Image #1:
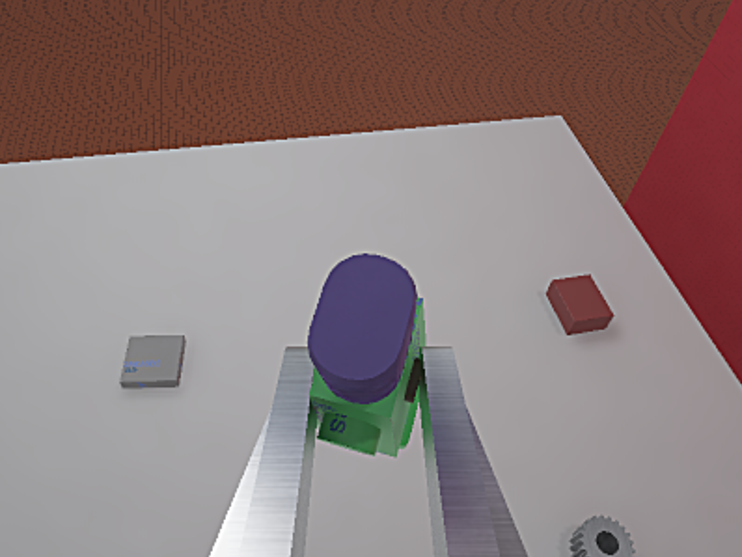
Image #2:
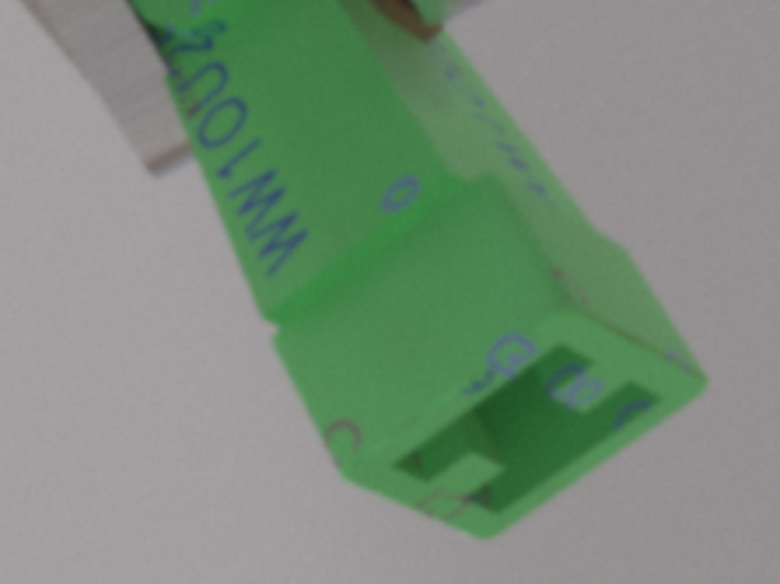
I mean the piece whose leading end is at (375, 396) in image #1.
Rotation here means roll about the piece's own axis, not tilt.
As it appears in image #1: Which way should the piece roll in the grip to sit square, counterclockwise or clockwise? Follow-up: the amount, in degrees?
Counterclockwise, 16°
